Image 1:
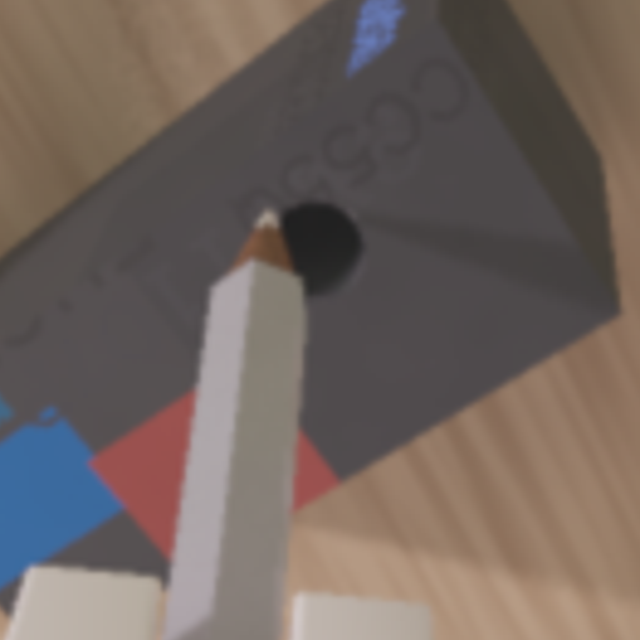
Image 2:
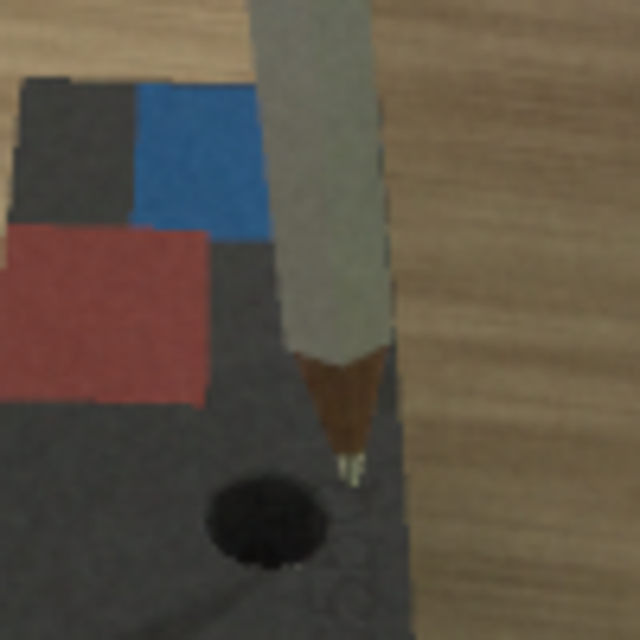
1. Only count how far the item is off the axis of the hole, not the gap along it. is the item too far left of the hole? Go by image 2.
no

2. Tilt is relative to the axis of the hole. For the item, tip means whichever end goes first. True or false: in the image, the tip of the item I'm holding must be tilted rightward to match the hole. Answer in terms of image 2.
False

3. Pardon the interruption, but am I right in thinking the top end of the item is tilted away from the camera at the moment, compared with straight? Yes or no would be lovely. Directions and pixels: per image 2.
Yes

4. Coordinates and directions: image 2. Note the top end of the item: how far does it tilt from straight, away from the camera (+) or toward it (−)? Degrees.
2°

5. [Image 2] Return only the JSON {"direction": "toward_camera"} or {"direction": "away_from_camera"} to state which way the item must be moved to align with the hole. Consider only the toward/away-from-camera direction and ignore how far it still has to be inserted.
{"direction": "toward_camera"}
